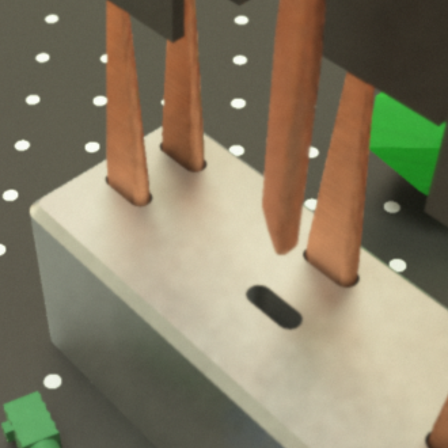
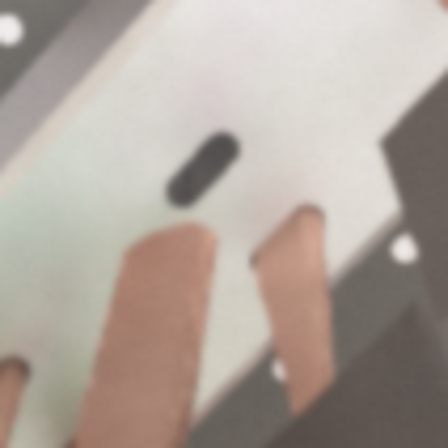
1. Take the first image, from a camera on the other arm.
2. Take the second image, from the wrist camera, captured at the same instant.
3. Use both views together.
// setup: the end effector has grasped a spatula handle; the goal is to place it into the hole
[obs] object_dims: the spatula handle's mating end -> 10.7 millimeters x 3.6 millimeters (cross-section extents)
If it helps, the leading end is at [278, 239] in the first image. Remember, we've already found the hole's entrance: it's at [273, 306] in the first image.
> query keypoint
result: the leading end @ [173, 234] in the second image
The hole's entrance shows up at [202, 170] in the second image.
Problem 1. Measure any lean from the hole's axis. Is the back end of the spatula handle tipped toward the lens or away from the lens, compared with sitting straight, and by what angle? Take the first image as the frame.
Toward the lens, 5°

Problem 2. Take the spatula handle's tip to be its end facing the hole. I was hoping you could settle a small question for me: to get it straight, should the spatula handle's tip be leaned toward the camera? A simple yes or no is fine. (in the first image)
Yes

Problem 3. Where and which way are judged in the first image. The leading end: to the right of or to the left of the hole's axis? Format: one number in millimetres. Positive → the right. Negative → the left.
0

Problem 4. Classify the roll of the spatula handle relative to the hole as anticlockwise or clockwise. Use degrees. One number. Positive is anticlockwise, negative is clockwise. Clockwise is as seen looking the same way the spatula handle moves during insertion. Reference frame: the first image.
-30

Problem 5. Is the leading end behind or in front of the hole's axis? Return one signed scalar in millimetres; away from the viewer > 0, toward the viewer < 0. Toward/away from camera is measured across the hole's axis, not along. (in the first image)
-4

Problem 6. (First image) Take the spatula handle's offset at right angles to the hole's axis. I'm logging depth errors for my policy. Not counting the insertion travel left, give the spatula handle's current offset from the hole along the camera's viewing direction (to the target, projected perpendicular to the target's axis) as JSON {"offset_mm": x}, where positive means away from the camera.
{"offset_mm": -4}

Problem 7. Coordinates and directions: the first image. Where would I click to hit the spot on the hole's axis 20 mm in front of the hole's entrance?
[282, 226]

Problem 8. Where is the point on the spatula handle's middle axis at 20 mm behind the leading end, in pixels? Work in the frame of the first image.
[287, 150]

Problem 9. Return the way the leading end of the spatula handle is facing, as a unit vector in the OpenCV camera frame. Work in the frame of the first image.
[0.09, 0.58, 0.81]

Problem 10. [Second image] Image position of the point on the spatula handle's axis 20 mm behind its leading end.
[156, 316]

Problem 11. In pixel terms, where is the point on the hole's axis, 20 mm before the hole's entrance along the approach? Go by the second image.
[206, 235]

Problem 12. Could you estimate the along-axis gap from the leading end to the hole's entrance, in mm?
21

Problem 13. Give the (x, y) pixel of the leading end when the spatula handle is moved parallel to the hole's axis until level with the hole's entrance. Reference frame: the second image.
[173, 166]

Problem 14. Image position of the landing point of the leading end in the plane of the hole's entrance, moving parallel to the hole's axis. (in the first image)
[269, 322]

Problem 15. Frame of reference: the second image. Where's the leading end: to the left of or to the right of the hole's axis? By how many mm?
4 mm left

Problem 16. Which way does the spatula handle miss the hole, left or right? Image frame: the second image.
left

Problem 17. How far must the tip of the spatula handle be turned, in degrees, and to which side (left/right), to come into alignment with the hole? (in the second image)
5 degrees, left

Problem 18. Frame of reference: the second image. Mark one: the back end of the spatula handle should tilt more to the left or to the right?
right
